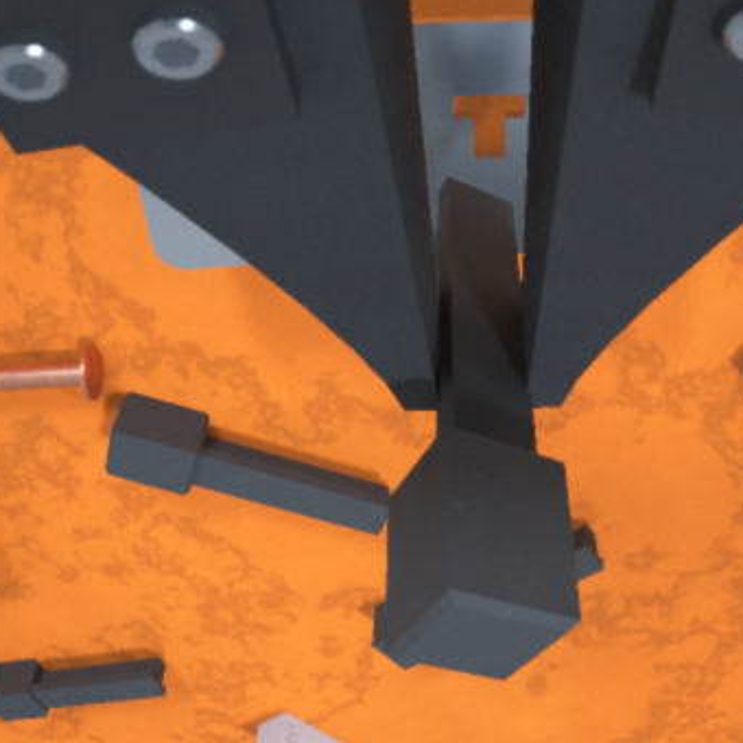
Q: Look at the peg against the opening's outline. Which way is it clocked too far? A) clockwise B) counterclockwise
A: A
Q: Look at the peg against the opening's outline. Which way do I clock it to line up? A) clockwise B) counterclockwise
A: B
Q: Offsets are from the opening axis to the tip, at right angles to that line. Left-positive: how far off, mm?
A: 4.6 mm
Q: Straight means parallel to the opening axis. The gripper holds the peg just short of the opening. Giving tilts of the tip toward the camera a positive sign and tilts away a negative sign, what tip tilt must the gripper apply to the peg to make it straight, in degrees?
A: -10°
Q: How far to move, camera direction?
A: 4.3 mm toward the camera.
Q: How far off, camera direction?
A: 4.3 mm too far from the camera.
